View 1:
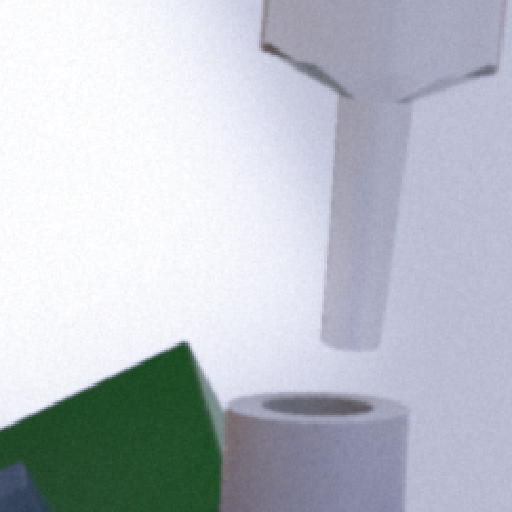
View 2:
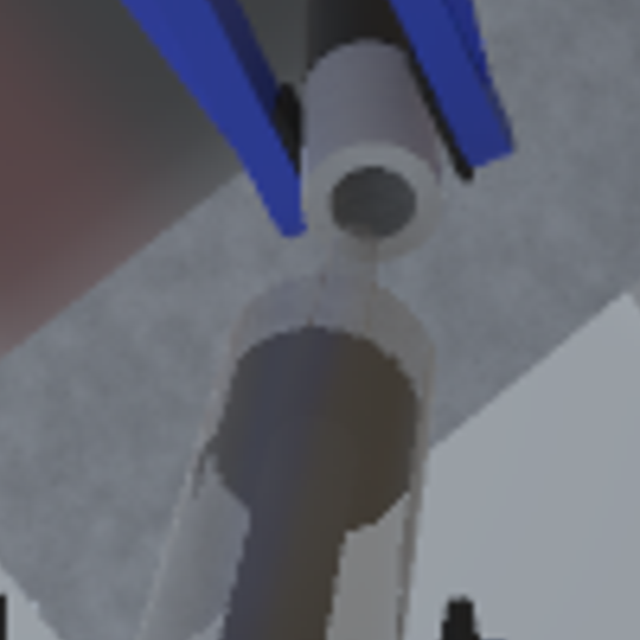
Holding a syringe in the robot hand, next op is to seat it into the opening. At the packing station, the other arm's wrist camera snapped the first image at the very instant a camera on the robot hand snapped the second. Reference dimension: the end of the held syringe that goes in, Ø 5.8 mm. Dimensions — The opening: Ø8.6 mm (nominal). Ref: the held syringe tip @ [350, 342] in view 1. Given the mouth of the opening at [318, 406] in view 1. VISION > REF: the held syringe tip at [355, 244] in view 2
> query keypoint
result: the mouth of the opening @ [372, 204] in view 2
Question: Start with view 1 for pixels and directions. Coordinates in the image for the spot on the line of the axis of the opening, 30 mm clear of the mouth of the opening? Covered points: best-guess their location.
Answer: [338, 16]
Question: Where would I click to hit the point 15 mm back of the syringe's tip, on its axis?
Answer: [370, 151]
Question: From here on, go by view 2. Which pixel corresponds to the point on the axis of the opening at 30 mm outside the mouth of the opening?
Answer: [379, 398]
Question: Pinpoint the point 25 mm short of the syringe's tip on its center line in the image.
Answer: [327, 383]
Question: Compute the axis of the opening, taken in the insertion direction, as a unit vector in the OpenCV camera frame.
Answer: [0.11, -0.60, 0.79]
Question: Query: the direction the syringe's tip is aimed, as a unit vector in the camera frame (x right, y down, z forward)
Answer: [0.23, -0.51, 0.83]
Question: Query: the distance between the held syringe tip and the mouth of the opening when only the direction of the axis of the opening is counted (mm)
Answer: 4.8
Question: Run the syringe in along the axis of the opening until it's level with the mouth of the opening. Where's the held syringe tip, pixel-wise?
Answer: [354, 216]
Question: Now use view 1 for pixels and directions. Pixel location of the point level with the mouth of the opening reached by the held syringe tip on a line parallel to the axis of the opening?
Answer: [347, 405]
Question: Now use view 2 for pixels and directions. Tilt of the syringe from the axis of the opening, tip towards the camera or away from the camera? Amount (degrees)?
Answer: 7° away
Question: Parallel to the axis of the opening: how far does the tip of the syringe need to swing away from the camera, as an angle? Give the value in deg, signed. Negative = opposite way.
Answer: -7
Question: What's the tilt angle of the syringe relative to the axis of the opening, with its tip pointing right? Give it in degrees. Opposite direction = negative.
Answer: 6
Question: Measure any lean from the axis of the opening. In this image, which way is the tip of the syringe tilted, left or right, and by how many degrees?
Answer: Right, 6 degrees
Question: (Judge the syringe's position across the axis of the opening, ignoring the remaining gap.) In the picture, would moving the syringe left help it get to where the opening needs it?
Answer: No
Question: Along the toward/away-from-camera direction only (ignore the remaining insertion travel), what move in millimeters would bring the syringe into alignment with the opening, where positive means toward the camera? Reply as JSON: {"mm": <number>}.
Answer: {"mm": 1.4}
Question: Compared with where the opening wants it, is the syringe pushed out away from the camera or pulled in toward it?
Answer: Pushed out
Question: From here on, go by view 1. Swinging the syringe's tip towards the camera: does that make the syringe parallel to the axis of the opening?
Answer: yes
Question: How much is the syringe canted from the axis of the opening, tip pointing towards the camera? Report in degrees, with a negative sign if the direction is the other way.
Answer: -9
